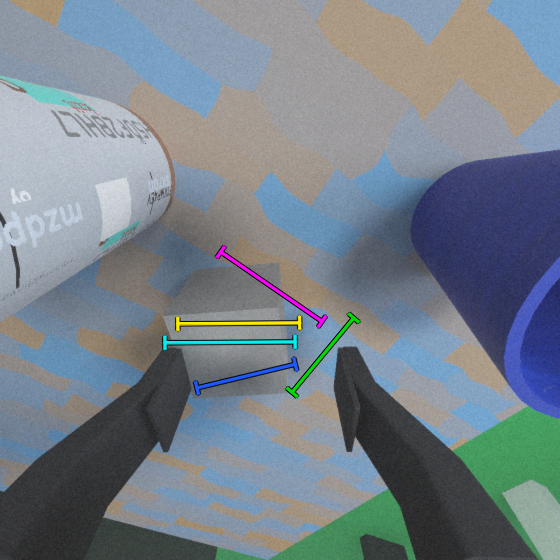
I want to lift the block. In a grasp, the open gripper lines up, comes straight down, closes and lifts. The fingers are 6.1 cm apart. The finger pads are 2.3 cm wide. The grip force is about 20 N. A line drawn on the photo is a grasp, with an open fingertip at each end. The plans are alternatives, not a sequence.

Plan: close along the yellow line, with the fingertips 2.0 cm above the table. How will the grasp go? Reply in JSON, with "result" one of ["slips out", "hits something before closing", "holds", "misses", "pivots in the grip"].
{"result": "holds"}

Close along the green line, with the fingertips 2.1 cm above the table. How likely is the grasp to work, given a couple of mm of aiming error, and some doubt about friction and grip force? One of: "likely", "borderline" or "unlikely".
unlikely

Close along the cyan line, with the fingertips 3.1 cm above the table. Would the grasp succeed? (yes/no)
yes
